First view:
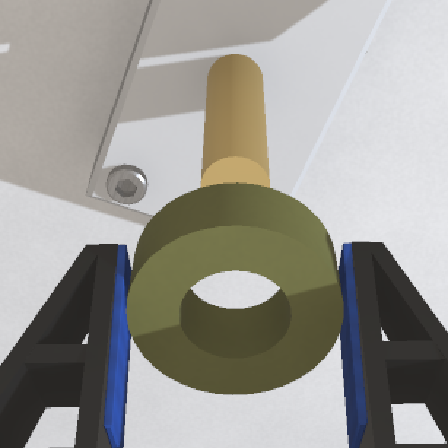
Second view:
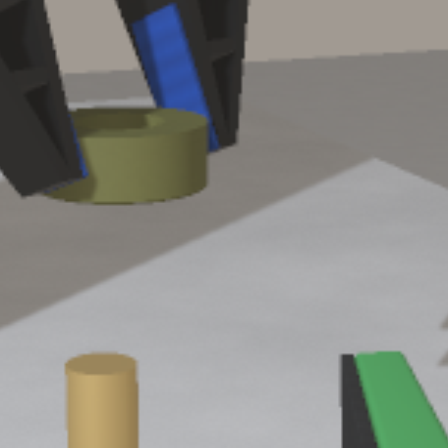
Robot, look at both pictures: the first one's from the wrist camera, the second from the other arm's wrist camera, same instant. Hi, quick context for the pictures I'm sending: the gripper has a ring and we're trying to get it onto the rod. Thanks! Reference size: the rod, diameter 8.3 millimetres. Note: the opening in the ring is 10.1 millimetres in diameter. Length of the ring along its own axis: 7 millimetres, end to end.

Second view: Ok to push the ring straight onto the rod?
Not yet. Move the ring 2.6 mm left and 2.7 mm to the far side. Then guide it straight on.
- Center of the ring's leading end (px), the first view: (235, 268)
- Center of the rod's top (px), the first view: (235, 186)
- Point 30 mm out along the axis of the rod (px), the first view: (235, 356)
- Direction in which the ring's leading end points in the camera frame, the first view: [-0.02, -0.56, 0.83]
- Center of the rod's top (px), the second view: (101, 363)
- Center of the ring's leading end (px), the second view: (120, 185)
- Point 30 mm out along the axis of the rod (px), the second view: (95, 107)
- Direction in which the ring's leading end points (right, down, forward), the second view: [0.01, 0.98, 0.21]
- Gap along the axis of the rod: 21.6 mm
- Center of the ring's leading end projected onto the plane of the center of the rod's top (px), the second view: (124, 370)
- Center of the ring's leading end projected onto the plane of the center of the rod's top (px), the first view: (235, 159)
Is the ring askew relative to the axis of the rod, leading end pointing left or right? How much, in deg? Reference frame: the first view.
0.0°
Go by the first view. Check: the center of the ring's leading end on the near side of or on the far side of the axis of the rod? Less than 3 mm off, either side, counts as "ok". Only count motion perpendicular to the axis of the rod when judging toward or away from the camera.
Near side
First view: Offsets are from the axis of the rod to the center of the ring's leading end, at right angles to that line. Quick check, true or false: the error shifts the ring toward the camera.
True
